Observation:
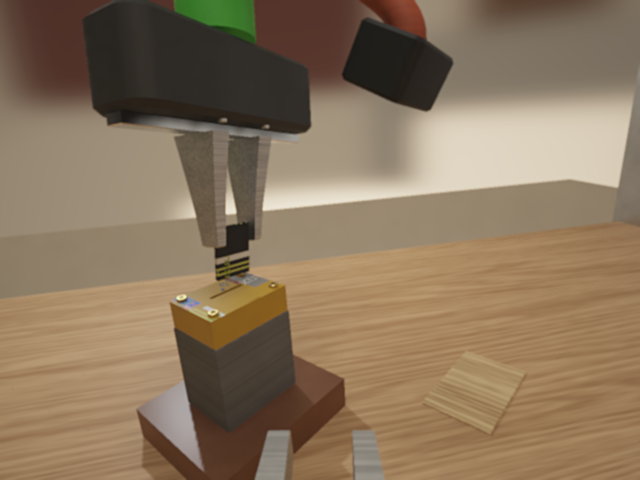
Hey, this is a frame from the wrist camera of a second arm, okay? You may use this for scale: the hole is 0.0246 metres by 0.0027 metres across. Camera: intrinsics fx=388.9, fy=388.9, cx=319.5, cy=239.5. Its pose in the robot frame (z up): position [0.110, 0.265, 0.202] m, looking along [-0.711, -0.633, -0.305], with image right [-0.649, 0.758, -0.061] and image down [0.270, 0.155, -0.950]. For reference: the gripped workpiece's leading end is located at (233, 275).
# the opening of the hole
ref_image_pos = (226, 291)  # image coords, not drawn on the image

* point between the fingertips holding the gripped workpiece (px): (233, 243)
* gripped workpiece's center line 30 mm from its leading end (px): (231, 228)
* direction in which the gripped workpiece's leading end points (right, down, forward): [-0.02, 0.96, 0.26]
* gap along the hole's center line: 12.6 mm
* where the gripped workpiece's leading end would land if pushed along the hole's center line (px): (235, 294)
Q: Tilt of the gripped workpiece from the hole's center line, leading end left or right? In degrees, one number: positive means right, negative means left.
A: -5
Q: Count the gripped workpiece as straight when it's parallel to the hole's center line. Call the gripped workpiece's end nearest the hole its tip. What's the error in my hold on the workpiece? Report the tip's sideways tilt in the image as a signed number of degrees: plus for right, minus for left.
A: -5°
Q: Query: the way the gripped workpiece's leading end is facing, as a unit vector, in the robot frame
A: [0.09, -0.03, -1.00]
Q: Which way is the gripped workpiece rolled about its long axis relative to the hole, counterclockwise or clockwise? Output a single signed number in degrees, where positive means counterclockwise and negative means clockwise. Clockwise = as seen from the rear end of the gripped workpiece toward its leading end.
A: 1
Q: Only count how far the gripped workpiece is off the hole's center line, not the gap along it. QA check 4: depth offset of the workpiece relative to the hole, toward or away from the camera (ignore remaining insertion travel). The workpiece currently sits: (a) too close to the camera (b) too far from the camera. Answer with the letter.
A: a
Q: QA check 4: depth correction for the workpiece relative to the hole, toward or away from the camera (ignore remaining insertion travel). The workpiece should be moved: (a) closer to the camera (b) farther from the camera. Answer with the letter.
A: b
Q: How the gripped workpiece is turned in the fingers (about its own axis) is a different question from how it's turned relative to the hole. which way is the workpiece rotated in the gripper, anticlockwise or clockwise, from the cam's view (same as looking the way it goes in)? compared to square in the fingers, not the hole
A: clockwise
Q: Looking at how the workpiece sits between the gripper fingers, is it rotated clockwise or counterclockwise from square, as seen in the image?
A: Clockwise
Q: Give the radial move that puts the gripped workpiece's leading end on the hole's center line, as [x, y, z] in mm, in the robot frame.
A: [0.4, -8.8, 0.0]
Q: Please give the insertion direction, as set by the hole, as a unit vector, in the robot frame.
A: [0.00, 0.00, -1.00]
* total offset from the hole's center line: 8.8 mm
